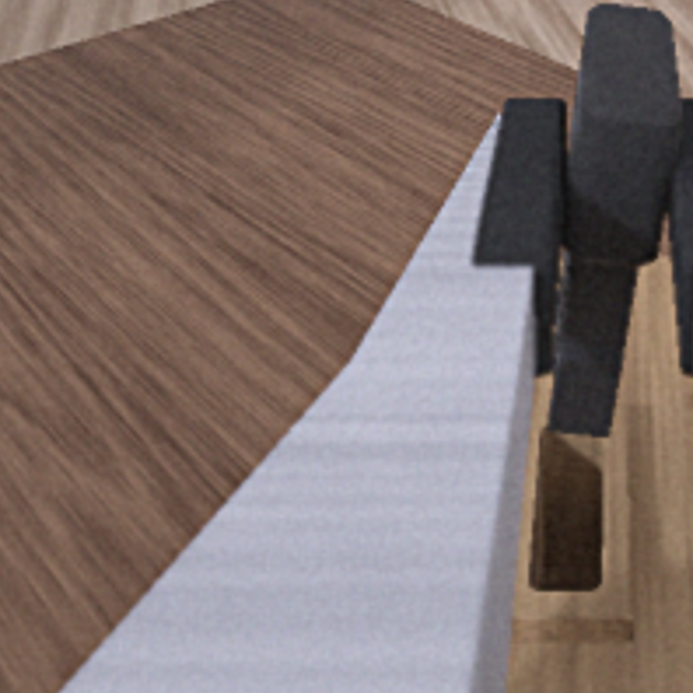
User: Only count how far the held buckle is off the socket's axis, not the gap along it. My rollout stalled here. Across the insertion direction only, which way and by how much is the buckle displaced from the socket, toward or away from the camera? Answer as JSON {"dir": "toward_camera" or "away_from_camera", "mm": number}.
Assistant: {"dir": "away_from_camera", "mm": 8}

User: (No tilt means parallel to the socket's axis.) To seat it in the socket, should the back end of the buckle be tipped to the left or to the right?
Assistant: left

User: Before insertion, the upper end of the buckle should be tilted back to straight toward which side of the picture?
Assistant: Left

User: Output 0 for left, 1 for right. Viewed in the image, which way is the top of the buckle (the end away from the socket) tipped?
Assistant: 1

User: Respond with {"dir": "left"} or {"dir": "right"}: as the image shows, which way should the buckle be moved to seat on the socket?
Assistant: {"dir": "left"}
